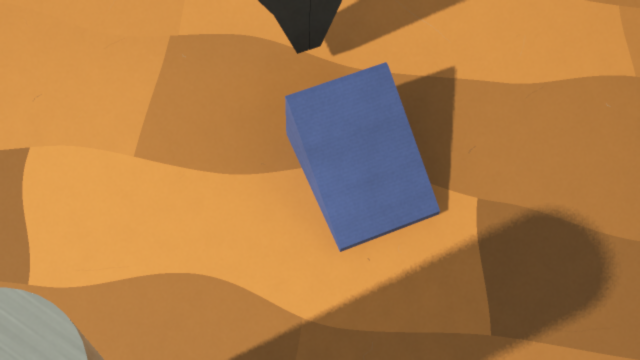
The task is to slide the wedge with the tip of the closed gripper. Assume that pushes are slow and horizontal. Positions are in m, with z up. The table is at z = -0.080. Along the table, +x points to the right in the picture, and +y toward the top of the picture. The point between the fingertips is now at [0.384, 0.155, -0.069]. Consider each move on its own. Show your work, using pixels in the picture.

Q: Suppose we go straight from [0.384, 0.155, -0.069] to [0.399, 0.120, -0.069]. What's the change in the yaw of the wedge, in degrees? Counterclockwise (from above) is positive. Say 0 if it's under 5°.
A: Center of mass: [354, 146]
Path: [300, 34] to [340, 116]
The line of the push goes through the center of mass.
That leaves almost no lever to turn it.
Answer: 0

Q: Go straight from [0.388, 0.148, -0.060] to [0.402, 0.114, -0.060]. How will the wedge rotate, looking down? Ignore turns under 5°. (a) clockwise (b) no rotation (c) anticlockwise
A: Center of mass: [354, 146]
Path: [310, 37] to [352, 120]
The line of the push goes through the center of mass.
That leaves almost no lever to turn it.
Answer: b

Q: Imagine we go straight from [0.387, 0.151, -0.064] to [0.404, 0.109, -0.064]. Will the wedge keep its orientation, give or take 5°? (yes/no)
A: Center of mass: [354, 146]
Path: [306, 37] to [356, 137]
The line of the push goes through the center of mass.
That leaves almost no lever to turn it.
Answer: yes
